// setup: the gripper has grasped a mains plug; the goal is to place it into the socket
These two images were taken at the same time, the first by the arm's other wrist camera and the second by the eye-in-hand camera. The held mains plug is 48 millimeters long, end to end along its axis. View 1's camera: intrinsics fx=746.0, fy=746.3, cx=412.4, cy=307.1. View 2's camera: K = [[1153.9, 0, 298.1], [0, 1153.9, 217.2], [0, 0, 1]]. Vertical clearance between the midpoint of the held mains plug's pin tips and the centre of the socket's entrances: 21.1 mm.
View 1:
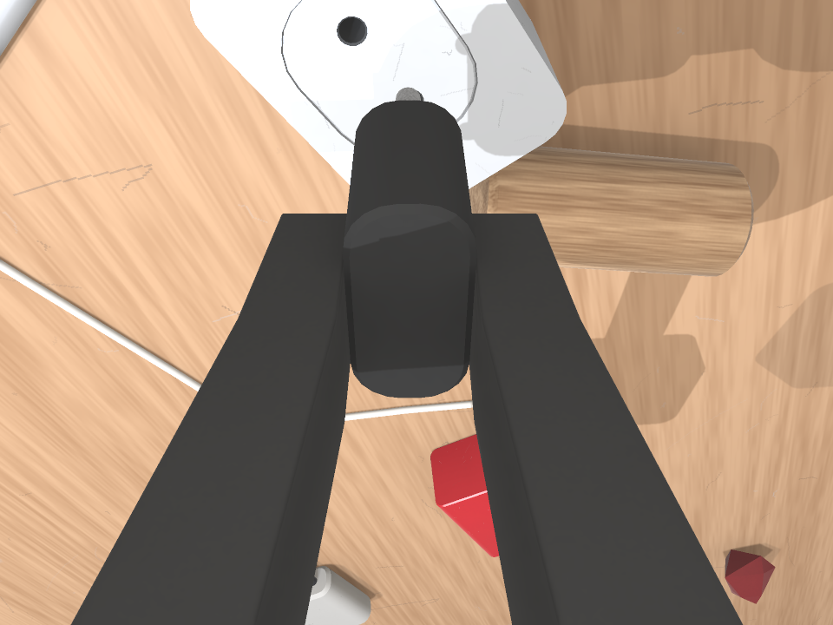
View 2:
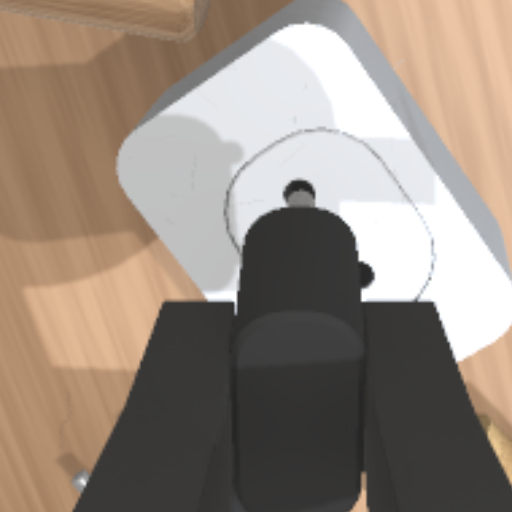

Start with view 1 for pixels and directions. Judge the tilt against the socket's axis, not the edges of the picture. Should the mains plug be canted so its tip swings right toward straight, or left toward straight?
Left
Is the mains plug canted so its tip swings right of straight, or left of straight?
Right
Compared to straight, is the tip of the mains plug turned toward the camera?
No
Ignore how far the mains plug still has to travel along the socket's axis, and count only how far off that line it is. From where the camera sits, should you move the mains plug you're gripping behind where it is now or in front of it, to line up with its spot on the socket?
In front
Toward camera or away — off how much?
5.1 mm away from the camera.
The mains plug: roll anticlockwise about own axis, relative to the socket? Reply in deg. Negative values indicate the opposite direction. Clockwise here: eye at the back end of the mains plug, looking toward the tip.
-36
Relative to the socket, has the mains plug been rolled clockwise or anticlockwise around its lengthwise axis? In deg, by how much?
36° clockwise
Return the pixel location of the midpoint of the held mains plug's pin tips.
(408, 147)
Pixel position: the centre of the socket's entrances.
(382, 68)
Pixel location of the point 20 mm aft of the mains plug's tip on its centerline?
(408, 205)
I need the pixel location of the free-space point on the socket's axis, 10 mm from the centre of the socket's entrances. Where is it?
(385, 93)
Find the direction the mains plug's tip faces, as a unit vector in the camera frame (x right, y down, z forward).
[-0.01, -0.64, 0.77]
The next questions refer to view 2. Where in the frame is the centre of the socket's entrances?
(329, 235)
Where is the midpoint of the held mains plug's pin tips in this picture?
(300, 253)
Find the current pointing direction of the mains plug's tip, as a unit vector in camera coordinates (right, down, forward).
[0.01, -0.44, 0.90]
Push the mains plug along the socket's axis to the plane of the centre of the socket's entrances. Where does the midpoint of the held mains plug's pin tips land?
(310, 210)
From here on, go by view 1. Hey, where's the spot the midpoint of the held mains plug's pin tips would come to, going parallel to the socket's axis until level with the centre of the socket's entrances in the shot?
(400, 89)
